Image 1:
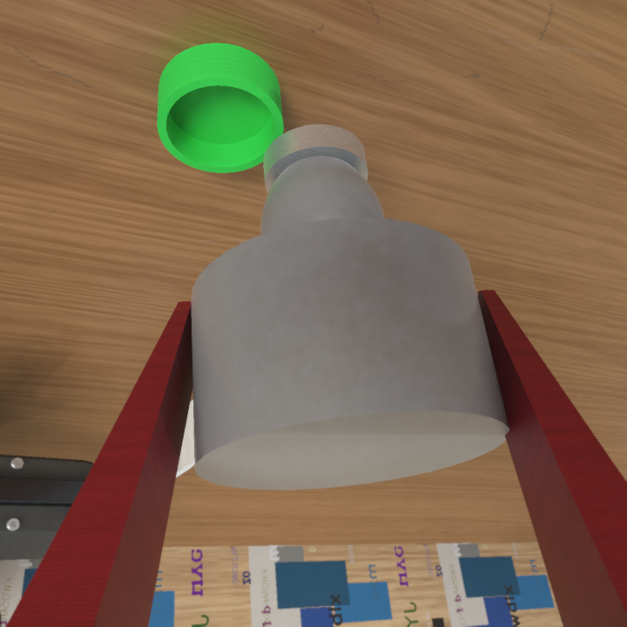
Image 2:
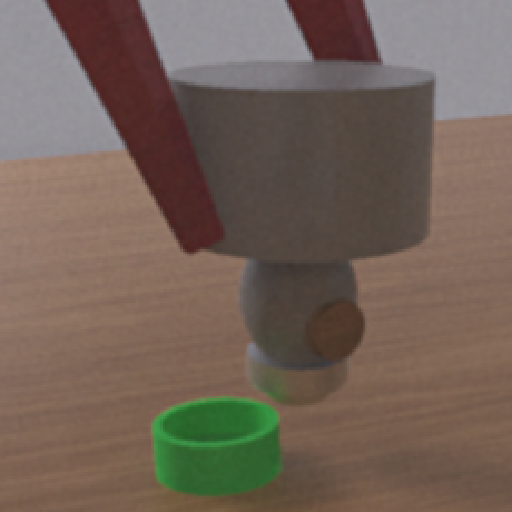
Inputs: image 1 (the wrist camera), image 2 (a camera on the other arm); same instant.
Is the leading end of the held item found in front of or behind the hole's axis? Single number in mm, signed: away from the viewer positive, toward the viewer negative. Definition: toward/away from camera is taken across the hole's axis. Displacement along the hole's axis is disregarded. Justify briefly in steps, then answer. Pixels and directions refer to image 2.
Image 2: tip at (297, 394), hole at (215, 420)
Image 1: tip at (311, 144), hole at (221, 129)
Let g be the gap along the axis, d the offset away from image 2's camera, and s the offset to the right in image 2
s ≈ 19.1 mm
In image 2 it looks 4.7 mm out along the axis: 0.93 g + 0.37 d - 0.02 s = 4.7
In image 1 it looks 3.1 mm out along the axis: 0.69 g - 0.6 d + 0.41 s = 3.1
Solving: g = 1.6 mm, d = 9.7 mm
Answer: 9.7

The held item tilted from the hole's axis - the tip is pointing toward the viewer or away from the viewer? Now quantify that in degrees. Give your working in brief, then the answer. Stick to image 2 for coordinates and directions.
If it were straight, the held item would be seen about 69° from end-on
It's seen about 66° from end-on
Its rear end leans 69 - 66 = 3° toward the viewer, so its tip points away from the viewer
Answer: 3 deg away

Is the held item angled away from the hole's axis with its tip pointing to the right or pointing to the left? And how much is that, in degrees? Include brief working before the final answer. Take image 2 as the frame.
Tip at (297, 394)
50 mm back along its center line: (299, 186)
If it were straight, that would be at (285, 184)
The difference has a component of 13.2 px to the right
At about 4.46 px/mm, that's 13.2 / 4.46 = 3.0 mm
Its rear end leans asin(3.0 / 50) = 3° that way, so its tip points to the left
Answer: 3 deg left

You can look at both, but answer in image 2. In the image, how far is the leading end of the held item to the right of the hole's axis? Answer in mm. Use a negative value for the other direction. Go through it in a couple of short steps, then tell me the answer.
Tip at (297, 394), hole at (215, 420)
Gap along the axis ≈ 1.5 mm
Pushed straight in, it lands at (297, 400)
Its miss has a component of 82.7 px to the right
Scale that way ≈ 4.34 px/mm
Offset = 82.7 / 4.34 = 19.1 mm
Answer: 19.1
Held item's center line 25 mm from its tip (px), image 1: (323, 232)
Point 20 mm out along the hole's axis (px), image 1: (223, 196)
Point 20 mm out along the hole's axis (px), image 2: (210, 335)
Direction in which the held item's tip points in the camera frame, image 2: [0.00, 0.97, 0.25]
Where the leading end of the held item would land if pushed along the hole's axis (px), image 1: (311, 139)
